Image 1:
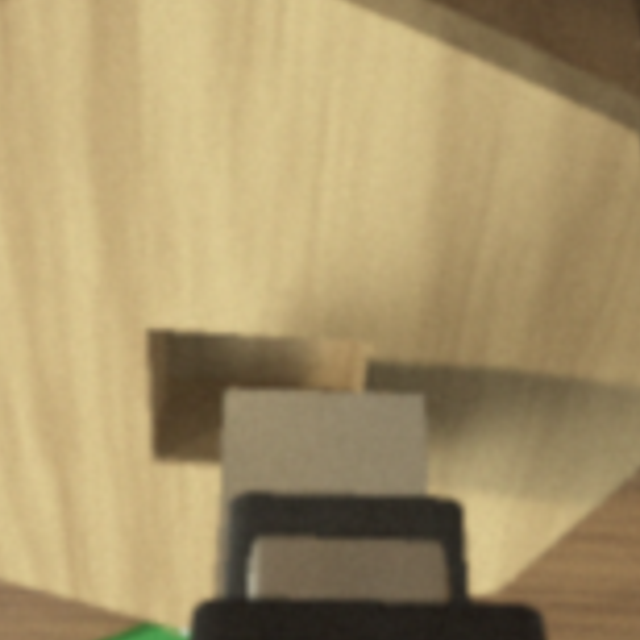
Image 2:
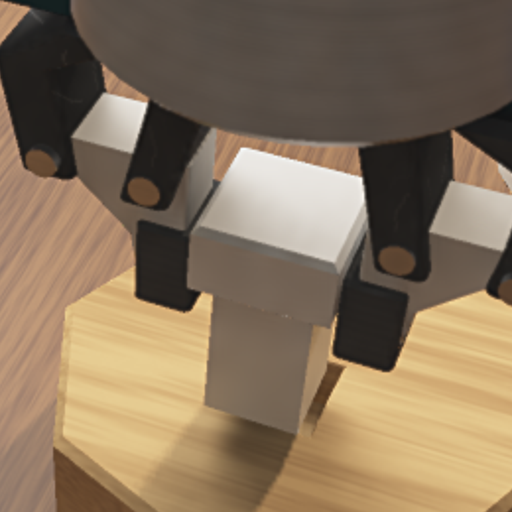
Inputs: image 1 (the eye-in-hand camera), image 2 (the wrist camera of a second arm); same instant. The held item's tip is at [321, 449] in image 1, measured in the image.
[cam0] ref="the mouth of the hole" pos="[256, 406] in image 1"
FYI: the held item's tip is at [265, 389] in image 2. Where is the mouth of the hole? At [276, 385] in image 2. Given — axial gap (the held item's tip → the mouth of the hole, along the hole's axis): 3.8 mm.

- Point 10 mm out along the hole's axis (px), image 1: [247, 510]
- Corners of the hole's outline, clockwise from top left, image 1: [148, 330], [370, 345], [351, 474], [154, 461]
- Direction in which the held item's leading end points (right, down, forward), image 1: [0.00, -0.80, 0.61]
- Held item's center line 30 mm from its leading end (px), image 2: [283, 239]
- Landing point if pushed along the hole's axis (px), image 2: [263, 407]
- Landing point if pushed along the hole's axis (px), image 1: [323, 411]
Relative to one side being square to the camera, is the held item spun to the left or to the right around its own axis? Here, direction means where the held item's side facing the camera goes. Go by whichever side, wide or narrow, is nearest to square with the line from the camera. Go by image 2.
Left
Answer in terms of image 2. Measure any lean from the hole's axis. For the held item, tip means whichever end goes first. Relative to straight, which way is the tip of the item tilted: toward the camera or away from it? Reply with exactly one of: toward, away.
away
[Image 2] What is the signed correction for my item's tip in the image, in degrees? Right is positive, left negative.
1.8°
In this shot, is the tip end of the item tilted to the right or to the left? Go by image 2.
It's tilted to the left.
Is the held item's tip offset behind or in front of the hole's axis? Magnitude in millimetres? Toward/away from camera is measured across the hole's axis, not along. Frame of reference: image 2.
In front, 5 mm
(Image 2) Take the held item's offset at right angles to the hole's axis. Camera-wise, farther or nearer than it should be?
Nearer
